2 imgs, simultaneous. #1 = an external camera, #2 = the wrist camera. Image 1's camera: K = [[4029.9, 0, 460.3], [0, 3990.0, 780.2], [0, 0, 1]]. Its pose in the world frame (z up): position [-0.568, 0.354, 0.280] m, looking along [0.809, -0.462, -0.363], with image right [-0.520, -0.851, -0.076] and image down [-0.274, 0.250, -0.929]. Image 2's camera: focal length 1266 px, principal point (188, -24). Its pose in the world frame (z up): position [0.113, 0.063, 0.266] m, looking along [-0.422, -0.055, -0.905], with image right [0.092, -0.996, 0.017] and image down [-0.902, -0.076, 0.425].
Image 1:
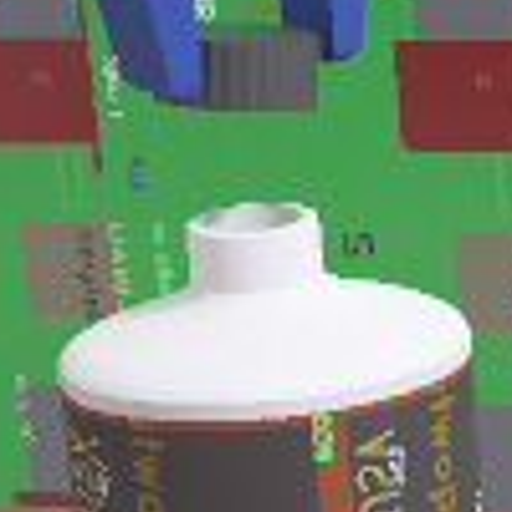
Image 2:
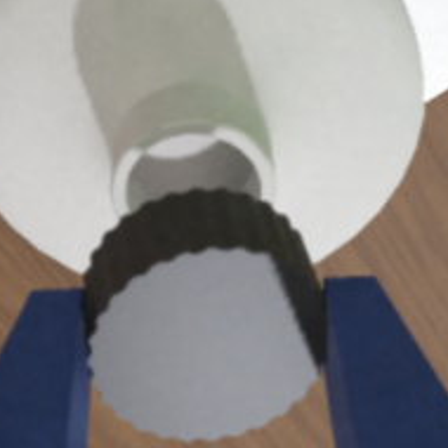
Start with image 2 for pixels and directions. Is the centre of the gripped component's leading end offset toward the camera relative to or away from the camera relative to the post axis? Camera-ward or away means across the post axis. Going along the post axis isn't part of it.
toward
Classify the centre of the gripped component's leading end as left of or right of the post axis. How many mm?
0.0 mm
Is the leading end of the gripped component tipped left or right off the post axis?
left
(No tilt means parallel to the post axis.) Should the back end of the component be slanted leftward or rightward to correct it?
It should be slanted leftward.
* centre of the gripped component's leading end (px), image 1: (235, 99)
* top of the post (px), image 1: (251, 219)
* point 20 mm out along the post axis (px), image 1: (240, 101)
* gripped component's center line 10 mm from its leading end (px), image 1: (236, 39)
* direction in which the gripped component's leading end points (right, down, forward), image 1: [-0.03, 0.95, 0.30]
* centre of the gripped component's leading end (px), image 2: (197, 283)
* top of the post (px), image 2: (193, 192)
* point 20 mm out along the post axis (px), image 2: (197, 291)
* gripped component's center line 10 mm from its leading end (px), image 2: (210, 341)
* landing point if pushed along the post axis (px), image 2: (193, 184)
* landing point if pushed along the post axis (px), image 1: (247, 218)
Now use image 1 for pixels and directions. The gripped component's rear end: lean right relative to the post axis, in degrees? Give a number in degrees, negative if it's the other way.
6
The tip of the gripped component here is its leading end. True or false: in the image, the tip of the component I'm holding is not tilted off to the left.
False
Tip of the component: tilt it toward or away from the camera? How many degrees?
Away, 3°
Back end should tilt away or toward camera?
toward
